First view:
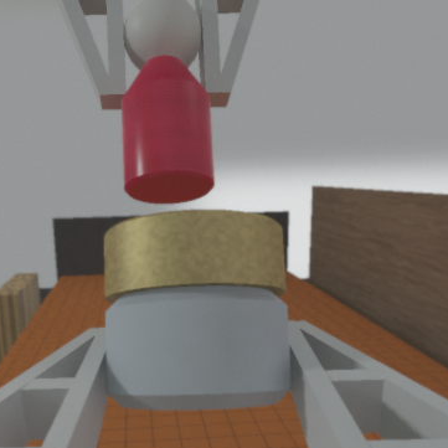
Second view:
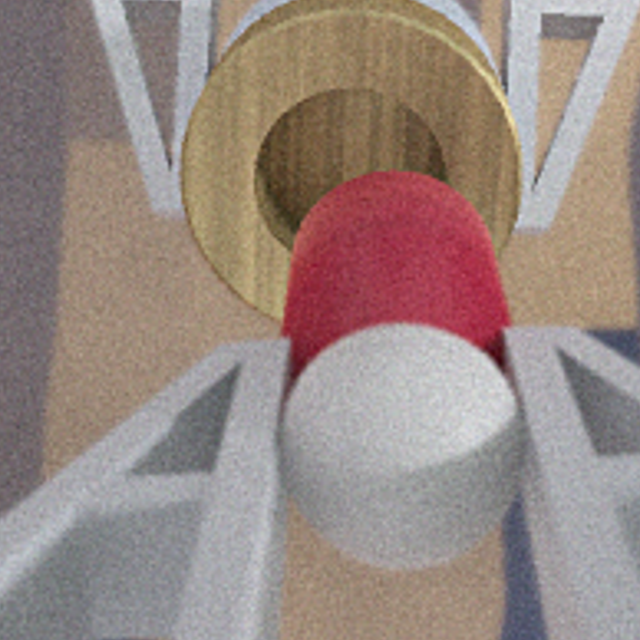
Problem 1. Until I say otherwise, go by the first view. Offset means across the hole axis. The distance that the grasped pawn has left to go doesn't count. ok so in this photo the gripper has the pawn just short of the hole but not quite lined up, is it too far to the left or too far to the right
too far to the left
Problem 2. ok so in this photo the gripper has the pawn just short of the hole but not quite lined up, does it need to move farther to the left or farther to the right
farther to the right
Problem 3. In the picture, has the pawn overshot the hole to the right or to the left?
It has overshot to the left.
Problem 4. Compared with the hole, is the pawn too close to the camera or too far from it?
Too far
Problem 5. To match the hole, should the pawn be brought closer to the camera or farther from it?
Closer
